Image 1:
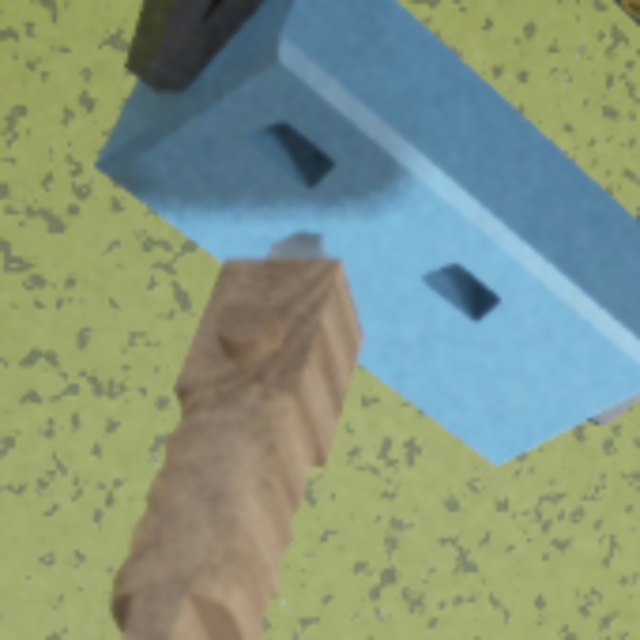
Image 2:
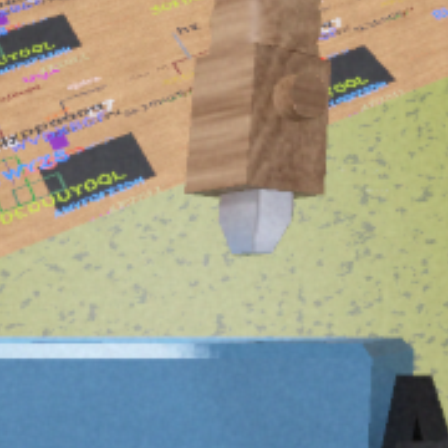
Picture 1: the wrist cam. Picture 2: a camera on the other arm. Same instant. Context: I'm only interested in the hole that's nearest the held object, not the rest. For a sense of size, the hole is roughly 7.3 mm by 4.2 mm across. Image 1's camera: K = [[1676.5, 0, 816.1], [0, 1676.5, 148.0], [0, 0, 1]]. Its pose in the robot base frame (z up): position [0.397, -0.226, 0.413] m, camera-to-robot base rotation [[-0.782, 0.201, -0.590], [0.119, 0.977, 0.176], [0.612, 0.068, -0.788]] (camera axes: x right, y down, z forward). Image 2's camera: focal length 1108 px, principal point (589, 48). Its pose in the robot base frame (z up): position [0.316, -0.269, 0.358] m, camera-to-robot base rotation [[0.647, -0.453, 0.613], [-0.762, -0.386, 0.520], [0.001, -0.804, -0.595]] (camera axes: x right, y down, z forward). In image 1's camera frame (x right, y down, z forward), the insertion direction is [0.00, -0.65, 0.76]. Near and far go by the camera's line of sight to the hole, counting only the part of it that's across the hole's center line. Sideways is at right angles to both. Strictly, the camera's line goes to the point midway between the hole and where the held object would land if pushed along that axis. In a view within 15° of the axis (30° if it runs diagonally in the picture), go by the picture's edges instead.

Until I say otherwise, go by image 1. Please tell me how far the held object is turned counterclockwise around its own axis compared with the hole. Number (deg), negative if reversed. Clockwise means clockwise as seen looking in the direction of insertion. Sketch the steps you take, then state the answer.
Across its leading end, its midline runs from (300, 247) to (326, 247)
Matched to the hole, that would run from (304, 252) to (322, 241)
So it's rolled about 36° clockwise
=> -36
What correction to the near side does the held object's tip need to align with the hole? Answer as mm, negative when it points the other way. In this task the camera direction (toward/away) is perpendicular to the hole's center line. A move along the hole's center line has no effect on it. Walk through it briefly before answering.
Image 1: leading end at (313, 247), hole at (293, 153)
Image 2: leading end at (251, 253), hole at (293, 341)
Let g be the gap along the axis, d the offset away from image 1's camera, and s the offset to the right in image 1
s ≈ 4.0 mm
In image 1 it looks 6.7 mm out along the axis: 0.69 g + 0.73 d - 0.01 s = 6.7
In image 2 it looks 7.9 mm out along the axis: 1.0 g + 0.02 d - 0.01 s = 7.9
Solving: g = 7.9 mm, d = 1.8 mm
=> 1.8
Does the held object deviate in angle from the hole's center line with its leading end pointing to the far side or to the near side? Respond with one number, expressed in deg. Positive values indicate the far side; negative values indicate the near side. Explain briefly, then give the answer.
If it were straight, the held object would be seen about 46° from end-on
It's seen about 48° from end-on
Its back end leans 48 - 46 = 2° to the far side, so its leading end points to the near side
=> -2
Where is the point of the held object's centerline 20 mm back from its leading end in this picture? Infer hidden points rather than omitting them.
(246, 443)
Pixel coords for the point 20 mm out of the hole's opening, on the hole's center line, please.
(229, 326)
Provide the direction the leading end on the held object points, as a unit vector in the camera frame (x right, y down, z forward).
[0.02, -0.67, 0.74]
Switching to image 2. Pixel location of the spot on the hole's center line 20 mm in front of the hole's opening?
(306, 125)
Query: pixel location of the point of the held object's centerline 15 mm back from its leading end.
(261, 96)
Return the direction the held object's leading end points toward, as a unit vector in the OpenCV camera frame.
[0.01, 0.96, -0.27]
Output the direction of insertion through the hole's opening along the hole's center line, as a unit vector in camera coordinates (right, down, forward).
[0.00, 0.97, -0.23]
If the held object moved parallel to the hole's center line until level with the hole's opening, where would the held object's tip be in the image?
(244, 341)
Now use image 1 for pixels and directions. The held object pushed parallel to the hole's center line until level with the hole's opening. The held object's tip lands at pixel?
(334, 183)
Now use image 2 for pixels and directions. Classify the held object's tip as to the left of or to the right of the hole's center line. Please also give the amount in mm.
Left, 4.3 mm
